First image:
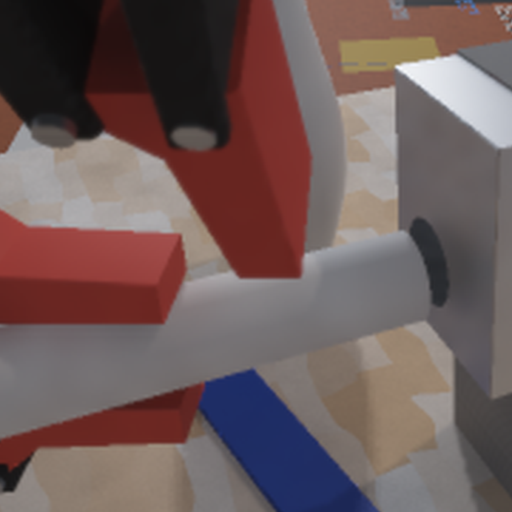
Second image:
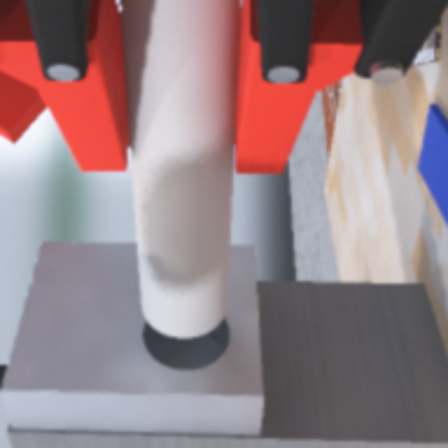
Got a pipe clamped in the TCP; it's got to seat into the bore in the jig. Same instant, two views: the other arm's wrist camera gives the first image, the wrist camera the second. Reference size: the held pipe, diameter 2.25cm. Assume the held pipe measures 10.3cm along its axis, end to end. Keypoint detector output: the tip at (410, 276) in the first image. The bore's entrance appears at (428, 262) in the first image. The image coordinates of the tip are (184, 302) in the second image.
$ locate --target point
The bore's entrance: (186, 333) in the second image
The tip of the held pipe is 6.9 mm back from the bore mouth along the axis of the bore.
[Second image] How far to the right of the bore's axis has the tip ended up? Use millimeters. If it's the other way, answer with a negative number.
-0.4
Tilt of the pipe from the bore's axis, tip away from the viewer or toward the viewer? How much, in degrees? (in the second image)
0°
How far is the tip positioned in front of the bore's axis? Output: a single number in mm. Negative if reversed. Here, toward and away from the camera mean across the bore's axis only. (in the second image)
-4.7
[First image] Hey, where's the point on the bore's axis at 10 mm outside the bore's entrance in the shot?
(391, 271)
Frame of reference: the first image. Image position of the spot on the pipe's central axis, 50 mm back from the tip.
(207, 328)
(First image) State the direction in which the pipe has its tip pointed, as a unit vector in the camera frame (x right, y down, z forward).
[0.90, -0.23, 0.36]
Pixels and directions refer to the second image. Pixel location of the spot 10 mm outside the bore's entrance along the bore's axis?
(186, 308)
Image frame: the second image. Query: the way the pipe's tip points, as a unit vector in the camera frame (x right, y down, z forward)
[0.01, 0.78, 0.62]
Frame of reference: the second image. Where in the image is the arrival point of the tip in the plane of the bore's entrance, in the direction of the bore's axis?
(184, 318)
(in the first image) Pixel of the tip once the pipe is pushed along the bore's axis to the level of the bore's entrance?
(436, 269)
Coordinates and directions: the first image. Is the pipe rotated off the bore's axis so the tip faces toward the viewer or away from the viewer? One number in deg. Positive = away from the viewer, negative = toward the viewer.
0
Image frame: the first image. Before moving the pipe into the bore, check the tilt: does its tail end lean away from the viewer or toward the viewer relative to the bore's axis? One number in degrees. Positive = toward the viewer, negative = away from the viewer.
0
